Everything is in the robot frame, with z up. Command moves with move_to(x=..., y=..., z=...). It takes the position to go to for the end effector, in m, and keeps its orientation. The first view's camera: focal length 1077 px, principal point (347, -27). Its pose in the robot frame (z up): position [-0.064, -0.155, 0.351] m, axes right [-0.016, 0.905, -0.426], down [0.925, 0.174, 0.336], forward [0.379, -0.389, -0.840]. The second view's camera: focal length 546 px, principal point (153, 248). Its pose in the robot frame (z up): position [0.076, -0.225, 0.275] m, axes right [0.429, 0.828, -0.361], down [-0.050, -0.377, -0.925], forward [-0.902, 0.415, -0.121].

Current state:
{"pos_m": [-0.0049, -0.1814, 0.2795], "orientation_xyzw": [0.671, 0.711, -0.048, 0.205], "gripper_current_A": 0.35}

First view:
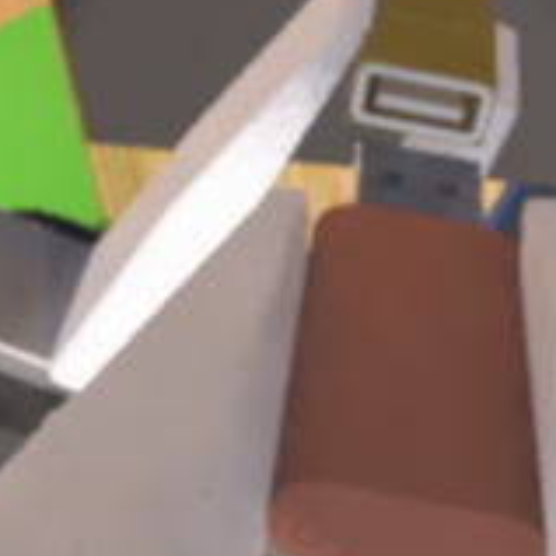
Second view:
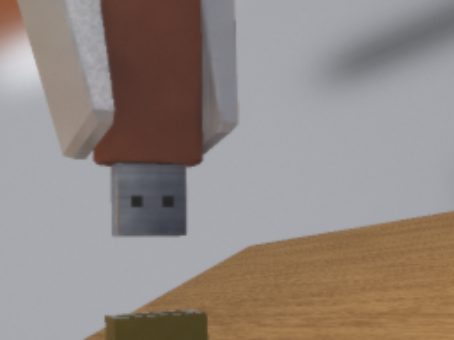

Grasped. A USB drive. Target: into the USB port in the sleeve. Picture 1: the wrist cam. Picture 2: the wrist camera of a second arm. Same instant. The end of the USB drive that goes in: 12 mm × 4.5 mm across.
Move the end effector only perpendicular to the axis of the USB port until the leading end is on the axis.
move_to(x=-0.0048, y=-0.1811, z=0.2794)
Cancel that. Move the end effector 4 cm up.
move_to(x=-0.0049, y=-0.1814, z=0.3195)
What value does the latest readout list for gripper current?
0.35 A
